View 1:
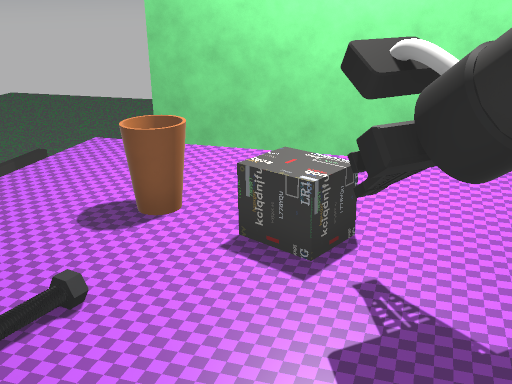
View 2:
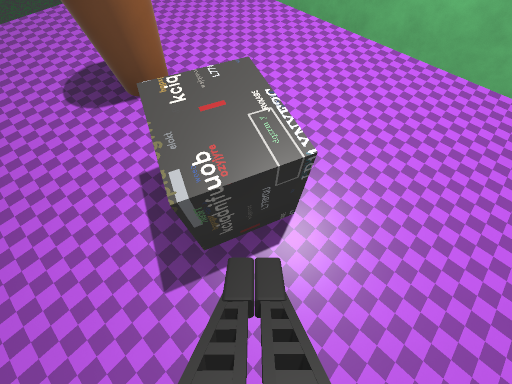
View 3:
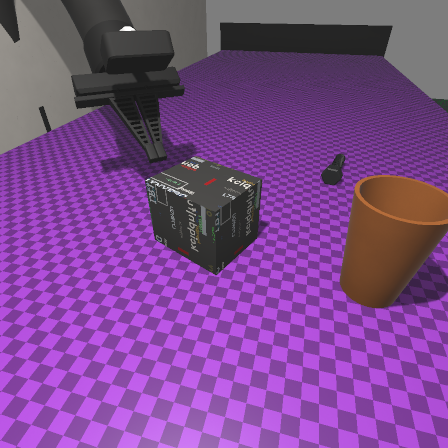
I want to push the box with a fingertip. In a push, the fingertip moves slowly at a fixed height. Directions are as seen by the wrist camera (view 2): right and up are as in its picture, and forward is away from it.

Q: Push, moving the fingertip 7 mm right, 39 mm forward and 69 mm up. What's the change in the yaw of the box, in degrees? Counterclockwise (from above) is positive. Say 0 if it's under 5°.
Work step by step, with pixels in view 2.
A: The push goes from [254, 266] to [267, 122].
In view 2, it goes mostly up.
The center of mass is at [225, 157]. Projected to the push's height, it's at [219, 123].
The push's line passes right of the center of mass.
Pushing up, right of the center of mass, turns it counterclockwise.
Answer: 23
